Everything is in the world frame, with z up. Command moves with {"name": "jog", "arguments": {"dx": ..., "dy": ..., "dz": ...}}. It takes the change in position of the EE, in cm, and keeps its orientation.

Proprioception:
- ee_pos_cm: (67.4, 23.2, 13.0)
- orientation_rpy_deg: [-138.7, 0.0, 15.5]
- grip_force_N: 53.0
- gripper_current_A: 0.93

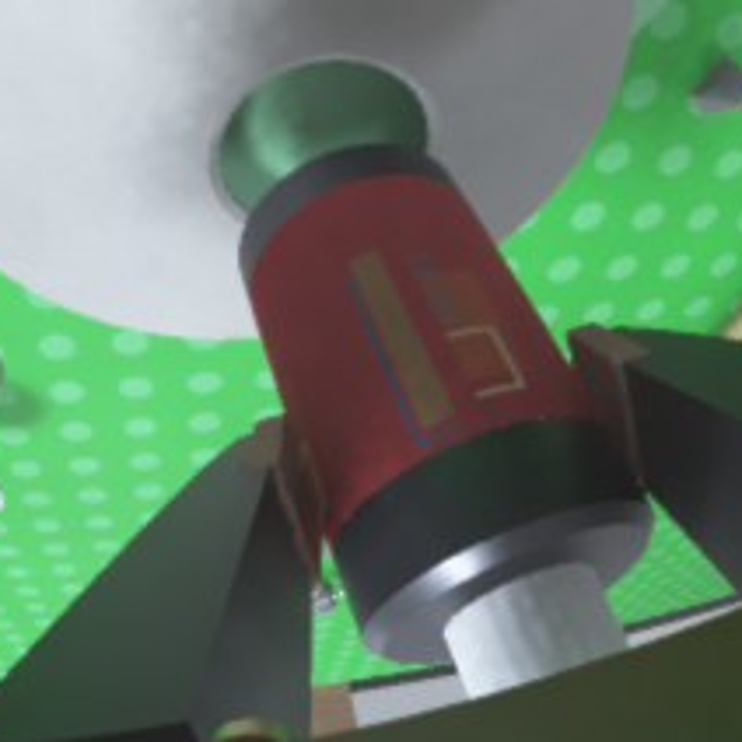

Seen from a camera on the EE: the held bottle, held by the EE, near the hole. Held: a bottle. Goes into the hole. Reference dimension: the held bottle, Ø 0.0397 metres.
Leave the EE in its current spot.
{"name": "jog", "arguments": {"dx": 0.0, "dy": 0.0, "dz": 0.0}}

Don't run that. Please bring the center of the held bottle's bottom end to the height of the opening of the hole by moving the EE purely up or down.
{"name": "jog", "arguments": {"dx": 0.0, "dy": 0.0, "dz": -2.1}}
